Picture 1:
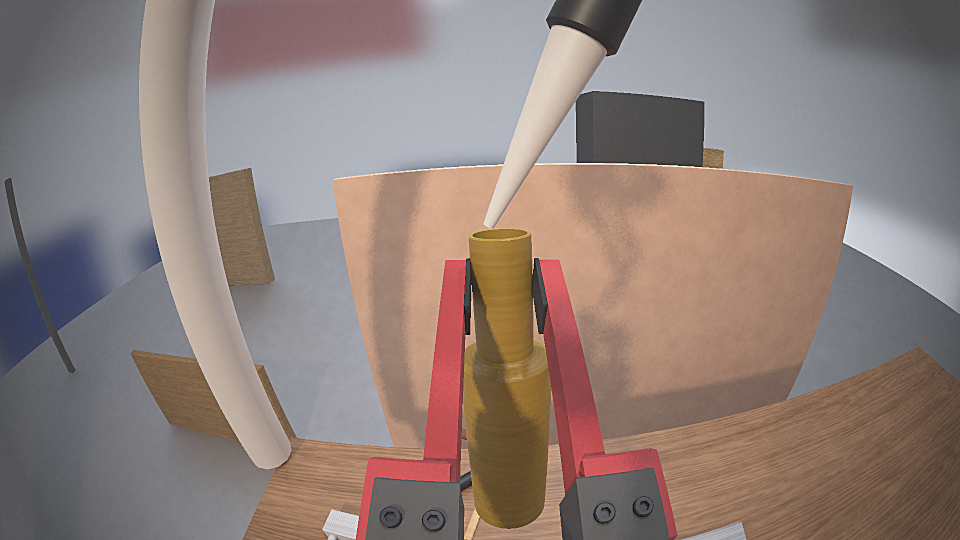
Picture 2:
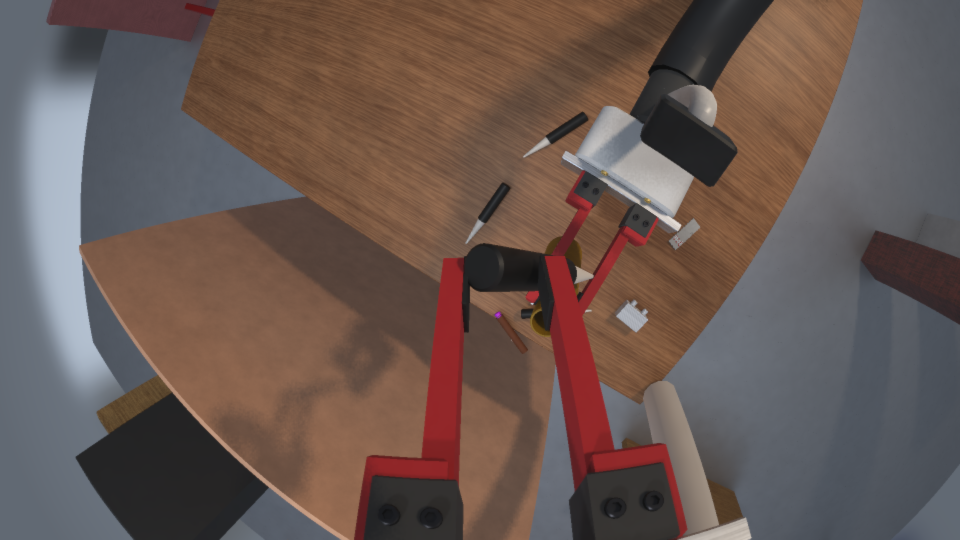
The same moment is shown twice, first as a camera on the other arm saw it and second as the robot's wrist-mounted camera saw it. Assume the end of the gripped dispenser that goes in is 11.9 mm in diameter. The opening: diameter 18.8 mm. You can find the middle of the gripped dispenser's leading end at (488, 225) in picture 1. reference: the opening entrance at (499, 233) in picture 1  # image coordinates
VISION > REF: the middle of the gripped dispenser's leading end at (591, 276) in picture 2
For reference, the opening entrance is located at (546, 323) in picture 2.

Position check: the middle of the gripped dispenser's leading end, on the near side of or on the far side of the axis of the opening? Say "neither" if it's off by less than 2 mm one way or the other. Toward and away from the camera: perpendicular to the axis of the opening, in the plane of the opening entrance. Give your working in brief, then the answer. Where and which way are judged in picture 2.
Picture 2: tip at (591, 276), opening at (546, 323)
Picture 1: tip at (488, 225), opening at (499, 233)
Let g be the gap along the axis, d the offset away from picture 2's camera, and s the offset to the right in picture 2
s ≈ 22.2 mm
In picture 2 it looks -31.7 mm out along the axis: 0.51 g + 0.86 d - 0.08 s = -31.7
In picture 1 it looks 1.8 mm out along the axis: 0.98 g + 0.16 d - 0.08 s = 1.8
Solving: g = 10.3 mm, d = -40.9 mm
Answer: near side
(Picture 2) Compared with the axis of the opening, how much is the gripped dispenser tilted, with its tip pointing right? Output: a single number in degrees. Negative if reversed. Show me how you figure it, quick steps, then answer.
Tip at (591, 276)
50 mm back along its center line: (556, 273)
If it were straight, that would be at (589, 319)
The difference has a component of 40.8 px left
At about 2.26 px/mm, that's 40.8 / 2.26 = 18.1 mm
Its tail end leans asin(18.1 / 50) = 21° that way, so its tip points right
Answer: 21
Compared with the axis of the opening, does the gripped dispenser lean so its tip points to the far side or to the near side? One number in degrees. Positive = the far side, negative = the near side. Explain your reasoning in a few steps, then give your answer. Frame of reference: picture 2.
Tip at (591, 276)
50 mm back along its center line: (556, 273)
If it were straight, that would be at (589, 319)
The difference has a component of 33.9 px to the near side
At about 2.05 px/mm, that's 33.9 / 2.05 = 16.5 mm
Its tail end leans asin(16.5 / 50) = 19° that way, so its tip points to the far side
Answer: 19
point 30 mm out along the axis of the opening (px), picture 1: (494, 145)
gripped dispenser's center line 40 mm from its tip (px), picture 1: (573, 52)
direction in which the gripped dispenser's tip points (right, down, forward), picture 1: [-0.41, 0.82, 0.40]
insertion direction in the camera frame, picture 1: [0.06, 0.96, 0.27]
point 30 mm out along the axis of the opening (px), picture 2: (539, 349)
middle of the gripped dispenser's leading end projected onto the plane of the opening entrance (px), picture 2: (591, 269)
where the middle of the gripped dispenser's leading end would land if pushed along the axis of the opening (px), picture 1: (491, 272)
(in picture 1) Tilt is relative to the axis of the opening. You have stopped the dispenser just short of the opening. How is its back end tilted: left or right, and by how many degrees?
Right, 28°
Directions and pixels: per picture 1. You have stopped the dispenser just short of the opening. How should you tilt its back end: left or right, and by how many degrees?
Left, 28°
